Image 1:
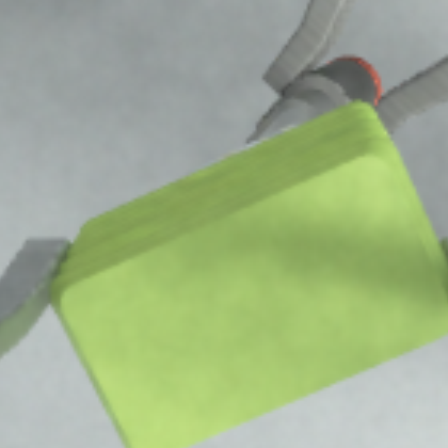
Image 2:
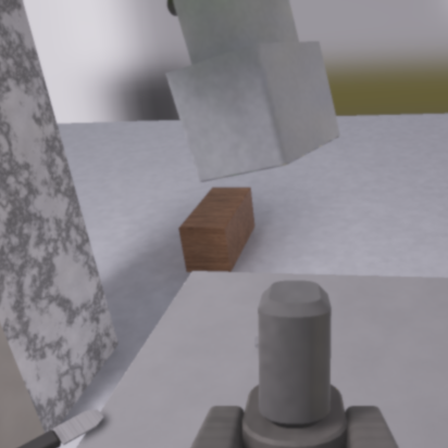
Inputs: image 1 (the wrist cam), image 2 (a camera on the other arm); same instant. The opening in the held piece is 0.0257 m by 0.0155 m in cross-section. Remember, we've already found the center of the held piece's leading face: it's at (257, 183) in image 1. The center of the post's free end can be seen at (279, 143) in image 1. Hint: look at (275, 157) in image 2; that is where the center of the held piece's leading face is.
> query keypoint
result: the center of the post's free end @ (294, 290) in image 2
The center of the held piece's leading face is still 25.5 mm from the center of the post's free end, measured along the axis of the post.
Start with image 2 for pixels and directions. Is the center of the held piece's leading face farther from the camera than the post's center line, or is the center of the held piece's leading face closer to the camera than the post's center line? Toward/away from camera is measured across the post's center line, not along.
farther
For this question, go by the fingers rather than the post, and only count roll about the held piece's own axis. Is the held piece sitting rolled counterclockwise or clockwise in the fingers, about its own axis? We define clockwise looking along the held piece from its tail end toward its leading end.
counterclockwise
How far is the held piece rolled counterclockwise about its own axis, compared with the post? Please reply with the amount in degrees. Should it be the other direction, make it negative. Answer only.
-24
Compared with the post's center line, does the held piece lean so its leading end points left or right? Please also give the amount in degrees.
14° right
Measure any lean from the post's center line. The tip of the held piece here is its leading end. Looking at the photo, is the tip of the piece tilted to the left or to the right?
To the right.
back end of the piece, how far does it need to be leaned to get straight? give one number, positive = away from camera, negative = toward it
+8°
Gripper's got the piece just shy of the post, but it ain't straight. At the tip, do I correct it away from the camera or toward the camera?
Toward
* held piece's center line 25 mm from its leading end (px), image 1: (257, 222)
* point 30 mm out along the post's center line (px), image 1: (244, 170)
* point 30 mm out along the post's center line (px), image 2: (295, 132)
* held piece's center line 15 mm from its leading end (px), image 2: (254, 76)
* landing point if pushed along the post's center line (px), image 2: (276, 288)
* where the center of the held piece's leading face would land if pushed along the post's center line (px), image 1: (285, 159)
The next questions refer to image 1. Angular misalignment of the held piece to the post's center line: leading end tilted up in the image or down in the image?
up
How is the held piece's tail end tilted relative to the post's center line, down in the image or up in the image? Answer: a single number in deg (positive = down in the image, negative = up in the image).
3
